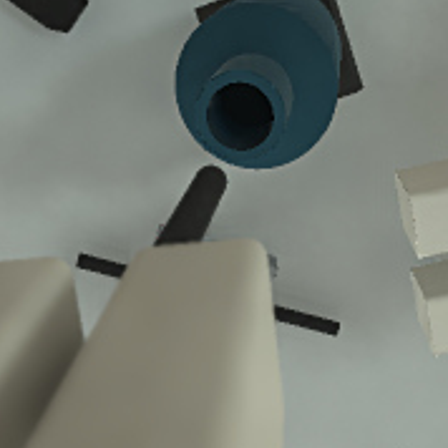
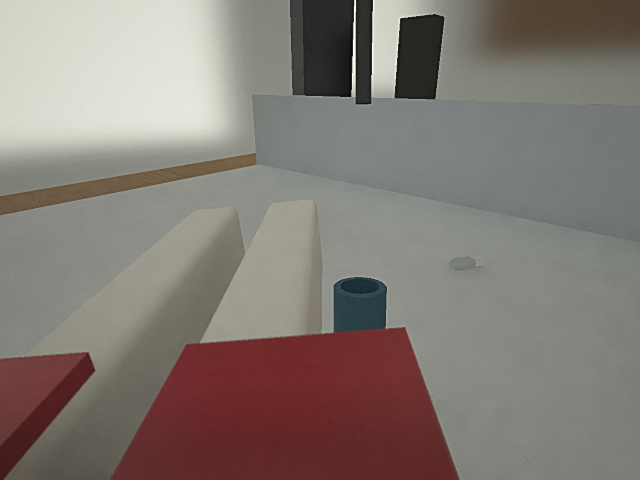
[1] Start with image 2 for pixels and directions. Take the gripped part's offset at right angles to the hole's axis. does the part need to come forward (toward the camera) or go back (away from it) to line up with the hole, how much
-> back, 1.7 mm
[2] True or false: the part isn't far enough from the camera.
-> True
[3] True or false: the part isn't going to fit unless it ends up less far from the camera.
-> False
